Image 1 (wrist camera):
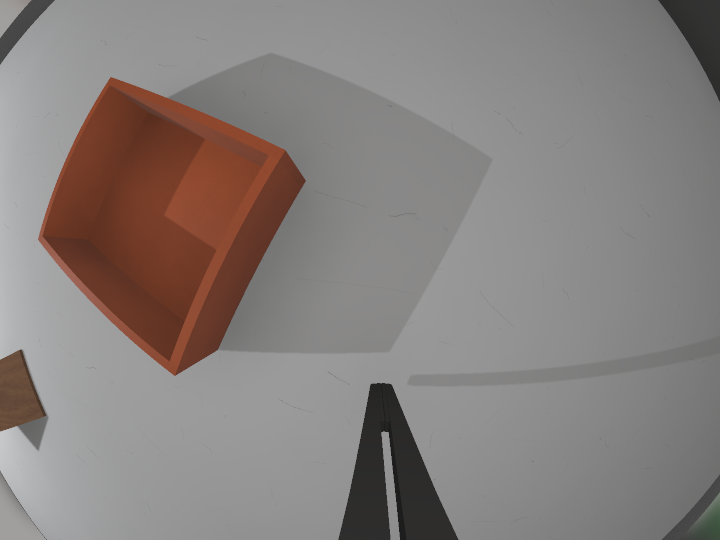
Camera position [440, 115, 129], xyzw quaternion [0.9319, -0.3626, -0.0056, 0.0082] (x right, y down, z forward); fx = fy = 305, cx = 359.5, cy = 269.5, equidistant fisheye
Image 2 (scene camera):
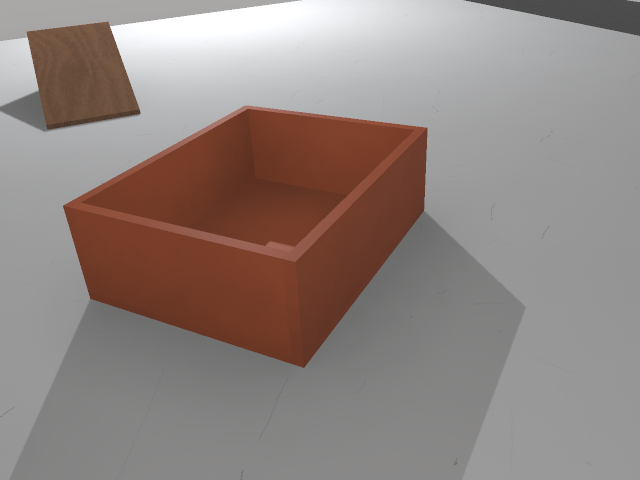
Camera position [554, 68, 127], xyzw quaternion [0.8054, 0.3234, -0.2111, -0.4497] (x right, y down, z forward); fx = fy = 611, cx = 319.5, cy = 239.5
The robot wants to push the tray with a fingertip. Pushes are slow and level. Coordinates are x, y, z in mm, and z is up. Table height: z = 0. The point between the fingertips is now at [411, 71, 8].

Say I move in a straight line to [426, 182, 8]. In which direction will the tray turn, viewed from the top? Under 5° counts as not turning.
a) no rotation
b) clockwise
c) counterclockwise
c

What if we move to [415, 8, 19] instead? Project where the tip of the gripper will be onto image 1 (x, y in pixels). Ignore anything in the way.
[477, 474]

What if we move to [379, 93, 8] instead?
[290, 396]
